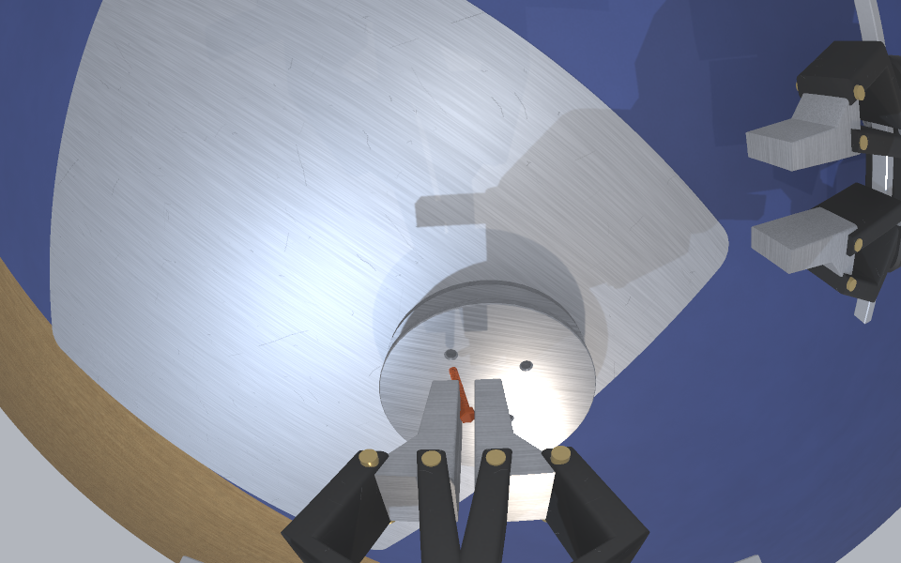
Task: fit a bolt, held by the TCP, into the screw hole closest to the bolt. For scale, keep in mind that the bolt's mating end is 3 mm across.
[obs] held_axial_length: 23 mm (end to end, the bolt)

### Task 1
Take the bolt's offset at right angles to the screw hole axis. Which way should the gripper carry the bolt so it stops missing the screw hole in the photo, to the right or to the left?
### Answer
It should carry it to the left.
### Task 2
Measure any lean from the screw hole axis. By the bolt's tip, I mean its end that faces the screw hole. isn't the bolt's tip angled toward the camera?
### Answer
yes
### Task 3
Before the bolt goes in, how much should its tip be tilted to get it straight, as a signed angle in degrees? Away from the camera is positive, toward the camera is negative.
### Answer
+2°
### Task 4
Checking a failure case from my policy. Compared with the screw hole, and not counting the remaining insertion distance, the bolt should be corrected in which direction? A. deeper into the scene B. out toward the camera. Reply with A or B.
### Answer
B
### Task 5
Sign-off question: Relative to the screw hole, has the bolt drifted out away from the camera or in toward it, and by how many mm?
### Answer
Out away from the camera, 2.1 mm
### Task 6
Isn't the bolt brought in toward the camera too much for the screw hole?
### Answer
No
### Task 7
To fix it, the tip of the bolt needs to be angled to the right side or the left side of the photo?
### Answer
It needs to be angled to the right side.
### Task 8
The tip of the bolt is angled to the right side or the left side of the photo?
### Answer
It is angled to the left side.
